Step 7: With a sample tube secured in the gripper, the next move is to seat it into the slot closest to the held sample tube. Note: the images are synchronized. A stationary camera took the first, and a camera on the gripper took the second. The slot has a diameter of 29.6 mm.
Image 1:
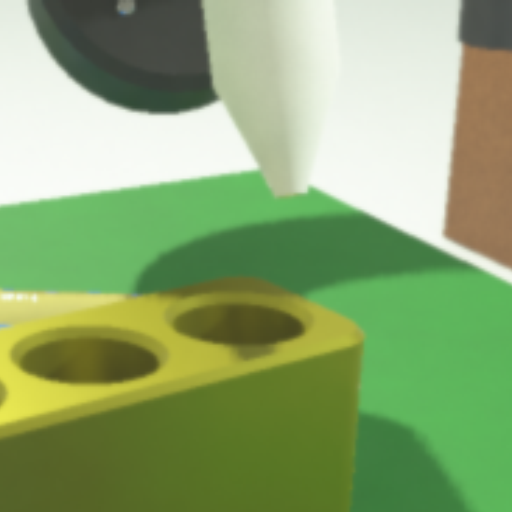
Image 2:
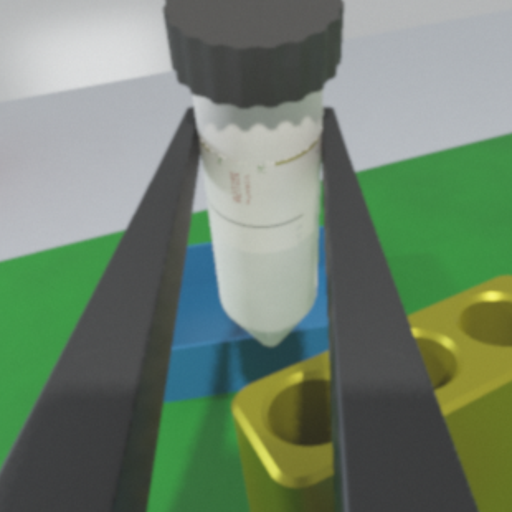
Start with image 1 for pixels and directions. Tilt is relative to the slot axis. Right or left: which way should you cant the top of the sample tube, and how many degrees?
Right, 10 degrees
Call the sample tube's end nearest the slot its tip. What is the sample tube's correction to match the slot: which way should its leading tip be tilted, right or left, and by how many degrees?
Left, 10 degrees
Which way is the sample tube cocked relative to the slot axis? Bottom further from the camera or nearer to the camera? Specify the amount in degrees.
21 degrees nearer
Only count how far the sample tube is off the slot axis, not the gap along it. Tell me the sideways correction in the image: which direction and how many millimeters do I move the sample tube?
Left, 10.0 mm
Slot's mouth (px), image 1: [239, 318]
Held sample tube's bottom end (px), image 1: [291, 195]
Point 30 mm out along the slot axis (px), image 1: [244, 183]
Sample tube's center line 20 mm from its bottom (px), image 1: [279, 98]
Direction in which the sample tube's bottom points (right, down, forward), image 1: [0.14, 0.97, 0.18]
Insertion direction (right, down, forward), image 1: [-0.02, 0.85, 0.53]
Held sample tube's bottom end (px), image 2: [270, 336]
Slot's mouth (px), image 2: [312, 405]
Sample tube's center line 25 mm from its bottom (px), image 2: [268, 287]
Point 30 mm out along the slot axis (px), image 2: [302, 326]
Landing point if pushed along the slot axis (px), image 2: [281, 407]
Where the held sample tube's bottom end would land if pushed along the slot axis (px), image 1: [283, 317]
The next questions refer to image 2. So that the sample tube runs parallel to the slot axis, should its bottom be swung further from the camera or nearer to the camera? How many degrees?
23 degrees nearer
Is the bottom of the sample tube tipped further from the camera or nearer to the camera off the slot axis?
Further
